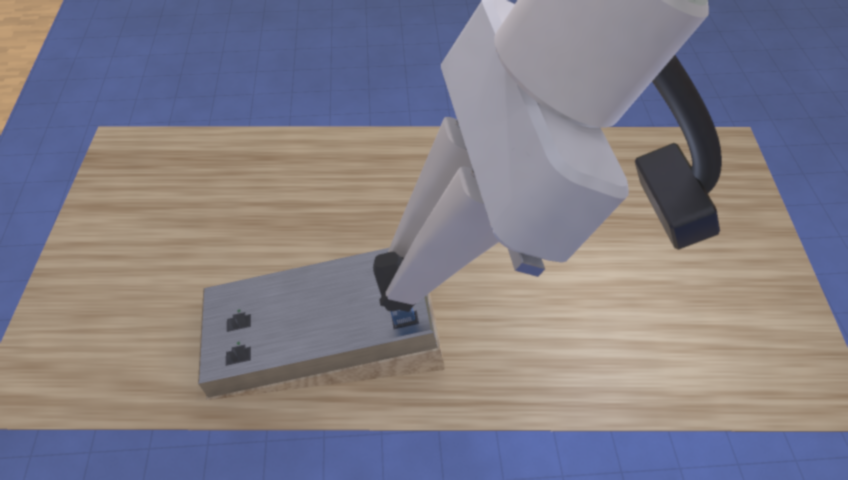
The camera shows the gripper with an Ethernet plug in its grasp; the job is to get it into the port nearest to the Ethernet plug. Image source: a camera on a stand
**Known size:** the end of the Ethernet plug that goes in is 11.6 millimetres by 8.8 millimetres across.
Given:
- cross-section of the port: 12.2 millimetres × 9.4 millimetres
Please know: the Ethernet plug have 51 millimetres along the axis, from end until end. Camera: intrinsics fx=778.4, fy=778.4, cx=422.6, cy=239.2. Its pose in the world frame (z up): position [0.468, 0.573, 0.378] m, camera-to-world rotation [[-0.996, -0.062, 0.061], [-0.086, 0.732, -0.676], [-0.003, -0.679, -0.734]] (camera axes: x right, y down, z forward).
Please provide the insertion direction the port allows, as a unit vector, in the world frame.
[-0.15, -0.04, -0.99]

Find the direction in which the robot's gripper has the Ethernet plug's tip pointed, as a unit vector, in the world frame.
[-0.15, -0.04, -0.99]

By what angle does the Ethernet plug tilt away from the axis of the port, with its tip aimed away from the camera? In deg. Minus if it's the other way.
0

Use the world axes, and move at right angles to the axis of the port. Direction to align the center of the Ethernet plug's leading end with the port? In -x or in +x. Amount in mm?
0.5 mm -x

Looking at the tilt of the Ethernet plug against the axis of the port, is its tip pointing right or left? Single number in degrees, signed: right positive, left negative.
0

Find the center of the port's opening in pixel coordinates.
(405, 319)

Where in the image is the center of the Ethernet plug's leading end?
(404, 318)

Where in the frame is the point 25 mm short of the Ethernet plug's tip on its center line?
(395, 290)

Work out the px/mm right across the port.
1.8

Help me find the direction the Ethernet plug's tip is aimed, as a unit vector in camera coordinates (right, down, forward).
[0.16, 0.65, 0.74]

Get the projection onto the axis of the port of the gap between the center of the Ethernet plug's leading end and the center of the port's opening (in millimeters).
1.2

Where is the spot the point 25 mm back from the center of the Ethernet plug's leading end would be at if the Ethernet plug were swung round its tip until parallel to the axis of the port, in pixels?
(395, 290)

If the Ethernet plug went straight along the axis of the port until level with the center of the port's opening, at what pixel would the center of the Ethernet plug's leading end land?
(404, 319)
